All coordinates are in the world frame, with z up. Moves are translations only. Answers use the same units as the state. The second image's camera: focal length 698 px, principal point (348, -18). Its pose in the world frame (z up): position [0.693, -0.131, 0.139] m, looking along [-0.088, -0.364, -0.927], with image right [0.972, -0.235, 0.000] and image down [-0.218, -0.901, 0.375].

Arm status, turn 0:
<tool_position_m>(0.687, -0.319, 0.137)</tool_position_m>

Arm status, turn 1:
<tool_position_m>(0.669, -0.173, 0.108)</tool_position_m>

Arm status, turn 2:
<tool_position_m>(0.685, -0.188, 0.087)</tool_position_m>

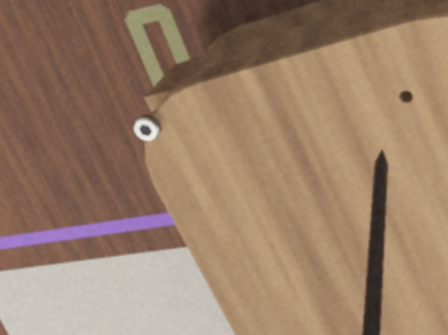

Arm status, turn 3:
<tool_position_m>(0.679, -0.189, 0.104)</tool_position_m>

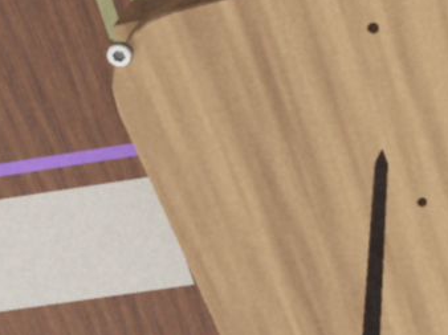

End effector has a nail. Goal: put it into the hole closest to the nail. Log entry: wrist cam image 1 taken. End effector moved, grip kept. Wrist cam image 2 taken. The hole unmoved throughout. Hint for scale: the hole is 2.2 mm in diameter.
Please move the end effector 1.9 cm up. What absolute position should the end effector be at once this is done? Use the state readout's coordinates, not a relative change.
(0.679, -0.189, 0.123)

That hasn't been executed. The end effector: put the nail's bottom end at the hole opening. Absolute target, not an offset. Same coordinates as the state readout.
(0.679, -0.189, 0.066)
